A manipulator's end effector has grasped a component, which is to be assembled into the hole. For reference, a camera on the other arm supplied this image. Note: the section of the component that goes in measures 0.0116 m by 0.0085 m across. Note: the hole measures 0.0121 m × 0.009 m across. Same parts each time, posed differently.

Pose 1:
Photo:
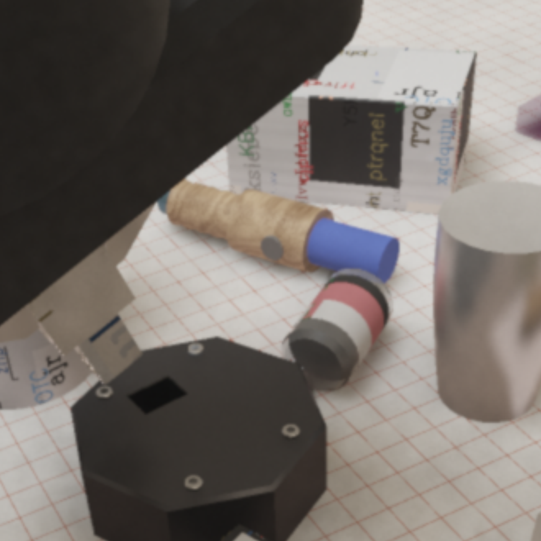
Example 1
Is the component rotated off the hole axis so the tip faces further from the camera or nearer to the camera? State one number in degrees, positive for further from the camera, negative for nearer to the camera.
8.8
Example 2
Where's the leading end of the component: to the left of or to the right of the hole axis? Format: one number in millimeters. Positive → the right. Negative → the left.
-9
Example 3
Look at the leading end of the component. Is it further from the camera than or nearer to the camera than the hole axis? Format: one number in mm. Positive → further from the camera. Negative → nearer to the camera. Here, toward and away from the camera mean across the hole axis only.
-6
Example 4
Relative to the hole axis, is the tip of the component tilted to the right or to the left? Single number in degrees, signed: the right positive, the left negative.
17.0
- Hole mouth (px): (157, 394)
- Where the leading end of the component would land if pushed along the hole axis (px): (124, 416)
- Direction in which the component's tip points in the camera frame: [0.37, 0.57, 0.74]

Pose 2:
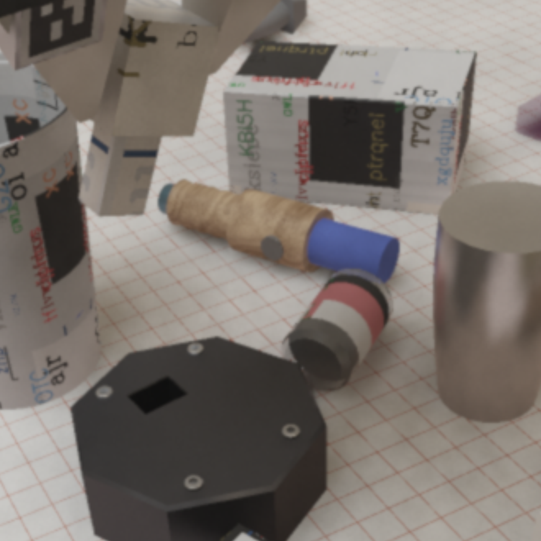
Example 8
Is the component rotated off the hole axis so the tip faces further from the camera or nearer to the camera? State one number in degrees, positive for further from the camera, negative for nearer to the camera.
-7.9
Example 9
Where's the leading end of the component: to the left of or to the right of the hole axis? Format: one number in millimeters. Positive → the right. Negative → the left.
-4
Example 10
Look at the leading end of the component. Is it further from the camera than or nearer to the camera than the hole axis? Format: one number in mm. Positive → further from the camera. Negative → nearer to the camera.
-3
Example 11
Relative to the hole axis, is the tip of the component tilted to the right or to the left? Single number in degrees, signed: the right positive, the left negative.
-19.4
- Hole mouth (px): (157, 394)
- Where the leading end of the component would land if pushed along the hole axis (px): (140, 405)
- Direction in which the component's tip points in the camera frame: [-0.22, 0.83, 0.52]

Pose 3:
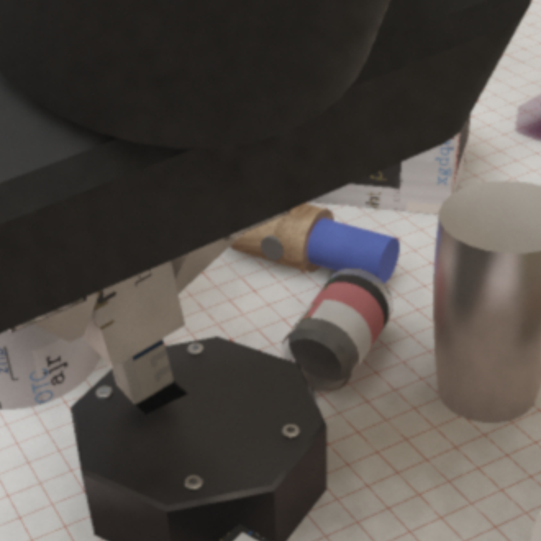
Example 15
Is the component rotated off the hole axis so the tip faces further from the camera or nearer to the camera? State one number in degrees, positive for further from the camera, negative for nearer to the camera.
4.8
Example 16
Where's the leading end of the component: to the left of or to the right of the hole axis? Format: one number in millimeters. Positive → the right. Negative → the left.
-2
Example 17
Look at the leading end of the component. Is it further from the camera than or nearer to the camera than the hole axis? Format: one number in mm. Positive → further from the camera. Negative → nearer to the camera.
-1
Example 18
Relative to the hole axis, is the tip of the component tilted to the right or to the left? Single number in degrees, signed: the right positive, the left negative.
5.5
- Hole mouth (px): (157, 394)
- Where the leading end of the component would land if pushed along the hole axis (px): (147, 399)
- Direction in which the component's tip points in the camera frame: [0.19, 0.67, 0.72]
